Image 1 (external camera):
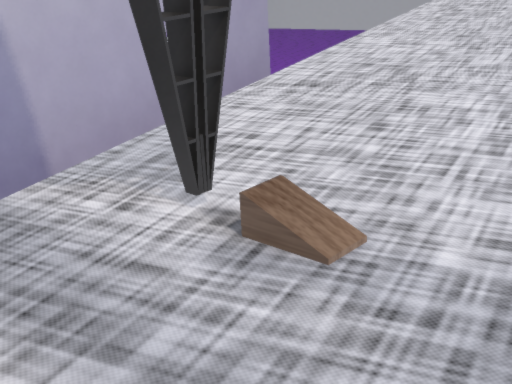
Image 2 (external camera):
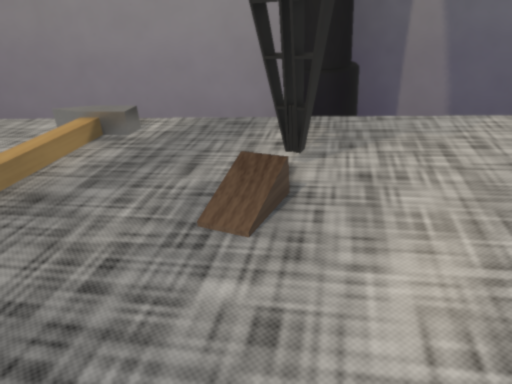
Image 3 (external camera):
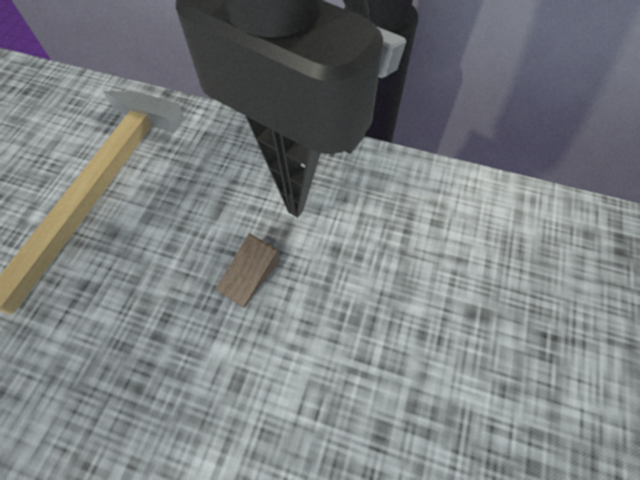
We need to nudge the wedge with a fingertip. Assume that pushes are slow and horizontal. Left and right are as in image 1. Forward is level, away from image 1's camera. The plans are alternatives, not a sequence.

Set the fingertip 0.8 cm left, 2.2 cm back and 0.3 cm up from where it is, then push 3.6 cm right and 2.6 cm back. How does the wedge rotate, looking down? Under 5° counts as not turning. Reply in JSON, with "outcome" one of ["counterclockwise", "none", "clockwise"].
{"outcome": "counterclockwise"}

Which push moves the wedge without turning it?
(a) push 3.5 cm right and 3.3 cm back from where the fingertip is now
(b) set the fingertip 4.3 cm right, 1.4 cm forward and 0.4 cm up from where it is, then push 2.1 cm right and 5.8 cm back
(a)

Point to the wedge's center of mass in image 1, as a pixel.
(291, 220)
